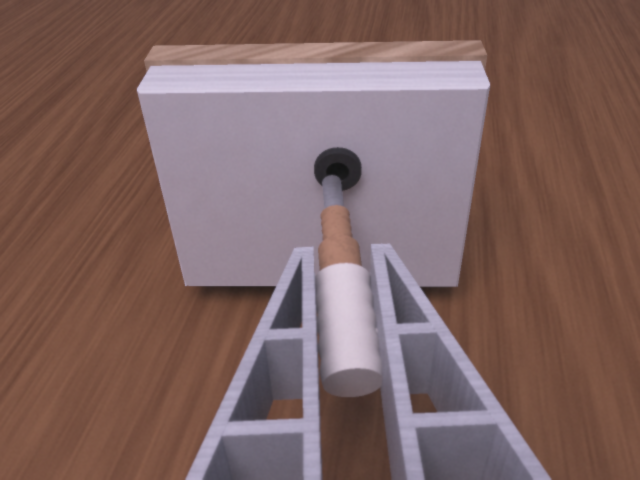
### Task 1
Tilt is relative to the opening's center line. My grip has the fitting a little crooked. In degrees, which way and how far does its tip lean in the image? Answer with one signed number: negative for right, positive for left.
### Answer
6°
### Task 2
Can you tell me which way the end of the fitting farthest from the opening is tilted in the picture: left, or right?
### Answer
Right
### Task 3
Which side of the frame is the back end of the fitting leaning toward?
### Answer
Right
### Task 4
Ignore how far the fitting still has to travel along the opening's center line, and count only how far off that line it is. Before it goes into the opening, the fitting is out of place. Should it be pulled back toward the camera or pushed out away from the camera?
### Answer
Pulled back
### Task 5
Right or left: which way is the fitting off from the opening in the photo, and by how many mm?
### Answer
Left, 2 mm
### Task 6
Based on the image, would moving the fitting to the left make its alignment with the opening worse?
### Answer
Yes
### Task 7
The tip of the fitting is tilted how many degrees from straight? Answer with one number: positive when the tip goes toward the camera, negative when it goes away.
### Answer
+9°
